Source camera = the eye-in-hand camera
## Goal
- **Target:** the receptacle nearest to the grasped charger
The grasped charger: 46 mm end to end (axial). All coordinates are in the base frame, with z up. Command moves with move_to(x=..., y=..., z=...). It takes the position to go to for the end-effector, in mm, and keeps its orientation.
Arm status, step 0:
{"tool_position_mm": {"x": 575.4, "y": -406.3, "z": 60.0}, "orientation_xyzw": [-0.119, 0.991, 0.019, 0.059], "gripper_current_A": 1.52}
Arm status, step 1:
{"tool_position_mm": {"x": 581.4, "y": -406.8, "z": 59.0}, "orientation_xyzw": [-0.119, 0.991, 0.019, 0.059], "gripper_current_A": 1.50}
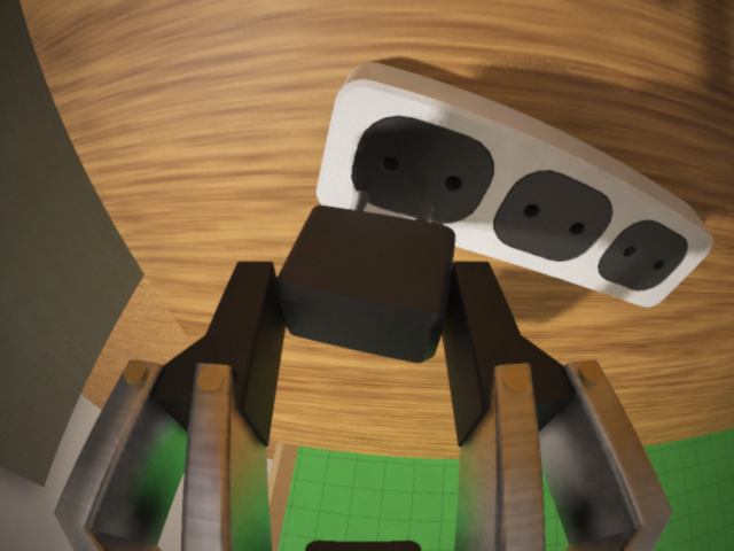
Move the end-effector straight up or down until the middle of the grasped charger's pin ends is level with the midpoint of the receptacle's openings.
move_to(x=581.4, y=-406.8, z=55.2)

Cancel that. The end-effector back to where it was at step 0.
move_to(x=575.4, y=-406.3, z=60.0)
